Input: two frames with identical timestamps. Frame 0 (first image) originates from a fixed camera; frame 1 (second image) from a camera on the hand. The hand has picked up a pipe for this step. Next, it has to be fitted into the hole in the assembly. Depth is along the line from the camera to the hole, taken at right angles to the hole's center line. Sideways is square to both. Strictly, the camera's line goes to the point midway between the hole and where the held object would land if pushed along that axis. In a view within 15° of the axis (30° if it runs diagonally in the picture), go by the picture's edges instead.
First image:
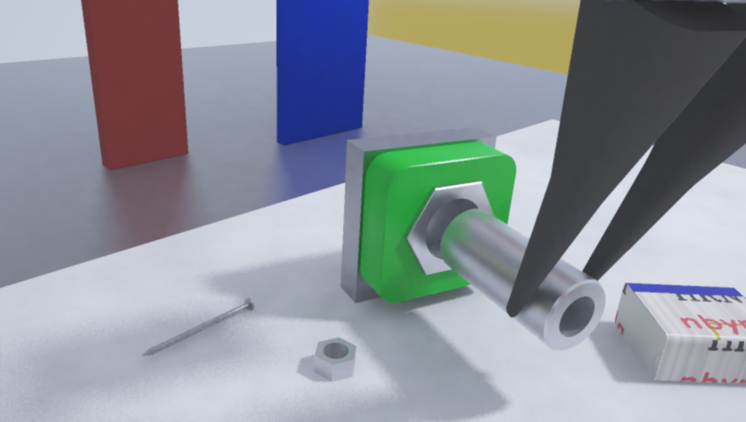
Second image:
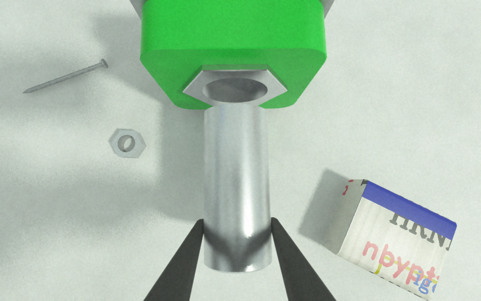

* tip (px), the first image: [467, 239]
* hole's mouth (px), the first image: [453, 229]
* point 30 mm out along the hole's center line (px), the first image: [495, 258]
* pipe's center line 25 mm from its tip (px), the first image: [504, 265]
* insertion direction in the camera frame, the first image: [-0.47, -0.39, 0.79]
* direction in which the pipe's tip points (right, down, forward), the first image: [-0.47, -0.39, 0.79]
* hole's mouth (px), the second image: [235, 91]
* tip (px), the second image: [235, 113]
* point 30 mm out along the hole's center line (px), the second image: [236, 154]
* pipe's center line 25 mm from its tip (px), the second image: [236, 167]
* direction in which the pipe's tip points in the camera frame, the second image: [-0.02, -0.99, 0.13]
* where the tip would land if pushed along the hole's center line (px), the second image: [235, 91]
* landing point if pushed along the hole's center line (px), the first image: [453, 229]

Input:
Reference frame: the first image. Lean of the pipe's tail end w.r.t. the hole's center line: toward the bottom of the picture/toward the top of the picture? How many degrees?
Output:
0°
